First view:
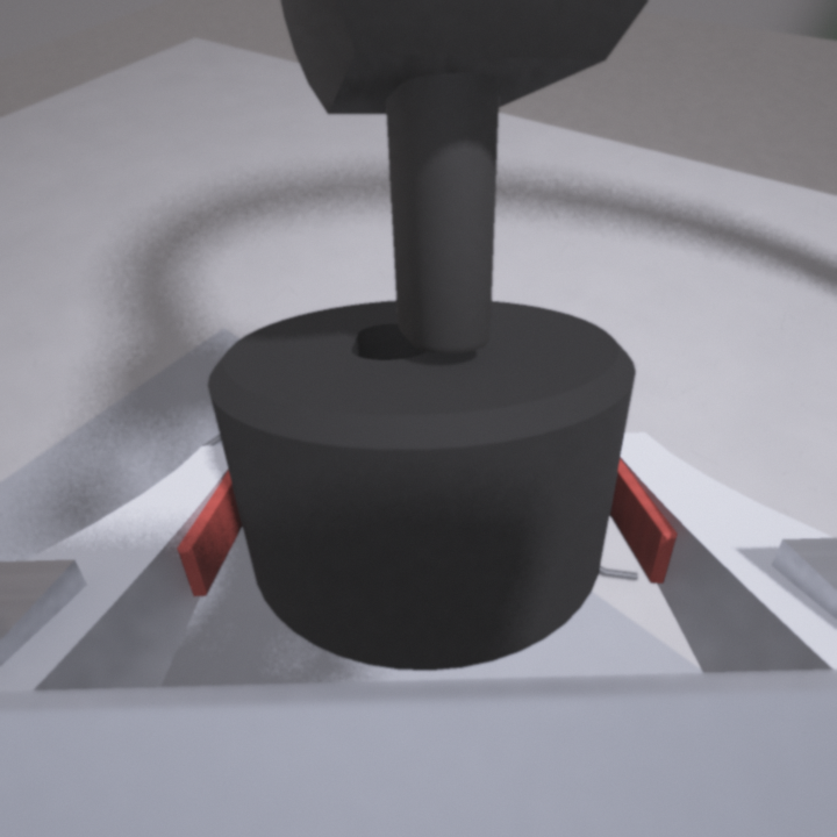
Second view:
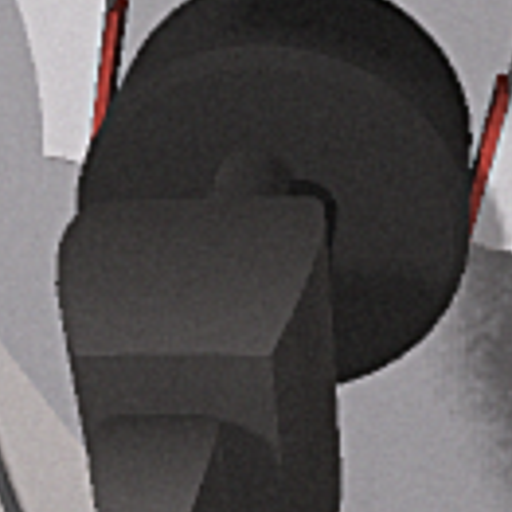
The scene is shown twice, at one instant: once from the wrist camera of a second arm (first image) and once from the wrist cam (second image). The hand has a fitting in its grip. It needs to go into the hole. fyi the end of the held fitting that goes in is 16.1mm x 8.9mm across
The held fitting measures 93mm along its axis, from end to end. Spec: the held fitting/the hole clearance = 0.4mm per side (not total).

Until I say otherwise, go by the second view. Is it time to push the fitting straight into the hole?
No. Twist the fitting 14° clockwise, as seen from its rear end. Move the fitting 6 mm to the right and 5 mm away from the viewer. Then slide it straight in.
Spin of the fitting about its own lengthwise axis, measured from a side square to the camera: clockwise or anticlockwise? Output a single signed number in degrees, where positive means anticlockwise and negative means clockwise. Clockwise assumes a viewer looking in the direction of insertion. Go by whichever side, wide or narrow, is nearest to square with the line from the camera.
18
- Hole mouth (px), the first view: (392, 339)
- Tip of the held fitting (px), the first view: (441, 334)
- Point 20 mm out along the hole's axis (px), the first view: (382, 164)
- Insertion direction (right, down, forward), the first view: [0.03, 0.90, 0.43]
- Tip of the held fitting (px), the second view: (254, 201)
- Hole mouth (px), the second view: (296, 235)
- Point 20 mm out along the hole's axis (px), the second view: (279, 316)
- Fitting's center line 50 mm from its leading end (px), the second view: (192, 435)
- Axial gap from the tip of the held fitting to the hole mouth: 2 mm
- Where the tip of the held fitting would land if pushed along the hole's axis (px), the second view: (256, 194)
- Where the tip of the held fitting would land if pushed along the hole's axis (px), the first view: (441, 348)
